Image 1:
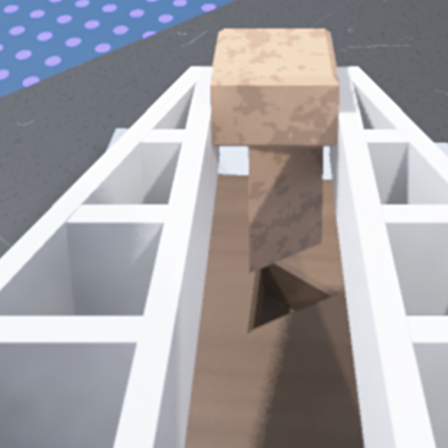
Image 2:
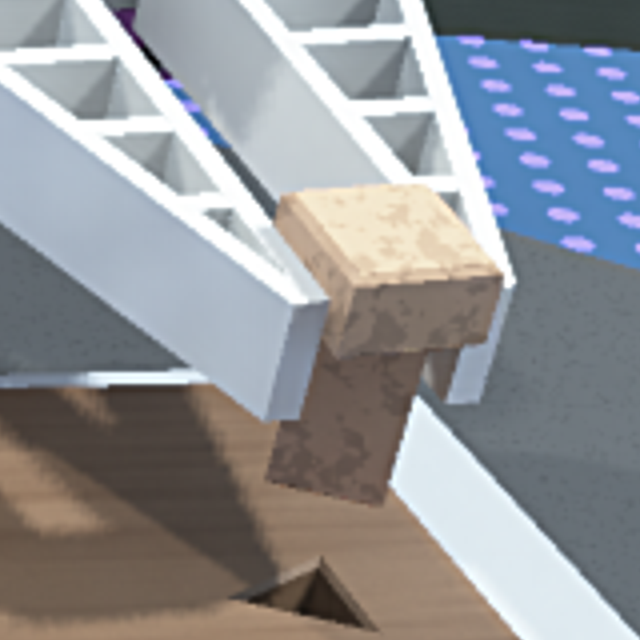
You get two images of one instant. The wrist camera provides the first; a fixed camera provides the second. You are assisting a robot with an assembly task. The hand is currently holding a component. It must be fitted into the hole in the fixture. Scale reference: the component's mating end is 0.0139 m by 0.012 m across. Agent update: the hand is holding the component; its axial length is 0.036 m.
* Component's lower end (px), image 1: (274, 247)
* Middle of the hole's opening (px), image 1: (281, 289)
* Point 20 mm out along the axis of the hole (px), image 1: (279, 208)
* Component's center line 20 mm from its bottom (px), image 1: (274, 143)
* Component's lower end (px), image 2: (324, 479)
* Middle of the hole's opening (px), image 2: (309, 595)
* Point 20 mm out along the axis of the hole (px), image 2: (336, 448)
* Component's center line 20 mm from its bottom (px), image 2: (361, 343)
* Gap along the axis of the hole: 14.2 mm
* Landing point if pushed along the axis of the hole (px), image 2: (305, 582)
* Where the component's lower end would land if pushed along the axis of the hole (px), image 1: (276, 304)
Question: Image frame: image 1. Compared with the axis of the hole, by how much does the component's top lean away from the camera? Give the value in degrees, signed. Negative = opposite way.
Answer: +9
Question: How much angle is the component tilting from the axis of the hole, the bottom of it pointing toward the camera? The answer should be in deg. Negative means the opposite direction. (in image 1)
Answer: +9
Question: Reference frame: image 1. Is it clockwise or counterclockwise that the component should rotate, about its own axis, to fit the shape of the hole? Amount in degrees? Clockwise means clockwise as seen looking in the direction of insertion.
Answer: Clockwise, 5°
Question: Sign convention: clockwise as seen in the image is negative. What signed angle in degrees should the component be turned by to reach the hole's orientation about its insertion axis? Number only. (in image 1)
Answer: -5
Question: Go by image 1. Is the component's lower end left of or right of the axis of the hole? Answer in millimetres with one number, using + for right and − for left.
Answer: -1.1
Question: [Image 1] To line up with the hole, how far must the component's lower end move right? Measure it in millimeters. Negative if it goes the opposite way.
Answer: +1.1
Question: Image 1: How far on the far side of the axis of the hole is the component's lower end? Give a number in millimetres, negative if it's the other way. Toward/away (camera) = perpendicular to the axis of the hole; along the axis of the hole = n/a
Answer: -2.9
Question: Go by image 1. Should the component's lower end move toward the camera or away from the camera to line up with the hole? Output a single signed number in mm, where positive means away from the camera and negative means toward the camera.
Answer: +2.9
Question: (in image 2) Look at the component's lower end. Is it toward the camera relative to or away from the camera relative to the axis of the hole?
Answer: Away
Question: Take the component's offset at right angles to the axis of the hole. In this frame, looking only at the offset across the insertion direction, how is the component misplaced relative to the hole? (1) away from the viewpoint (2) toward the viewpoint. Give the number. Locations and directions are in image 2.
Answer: 1
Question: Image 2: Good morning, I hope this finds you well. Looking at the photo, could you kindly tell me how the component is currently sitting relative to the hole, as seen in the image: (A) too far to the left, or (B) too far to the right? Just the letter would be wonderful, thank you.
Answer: A
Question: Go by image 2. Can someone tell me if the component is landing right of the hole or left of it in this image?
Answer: It's landing left of it.
